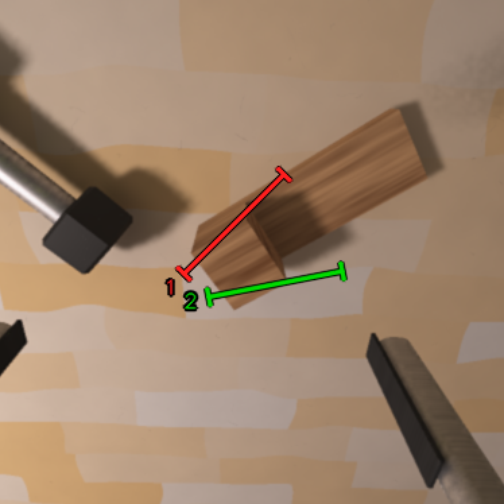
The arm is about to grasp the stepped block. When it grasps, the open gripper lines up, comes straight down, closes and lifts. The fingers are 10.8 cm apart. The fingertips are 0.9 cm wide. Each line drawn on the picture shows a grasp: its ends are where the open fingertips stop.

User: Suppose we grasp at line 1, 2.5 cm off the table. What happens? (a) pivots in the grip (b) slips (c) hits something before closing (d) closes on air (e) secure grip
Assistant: e
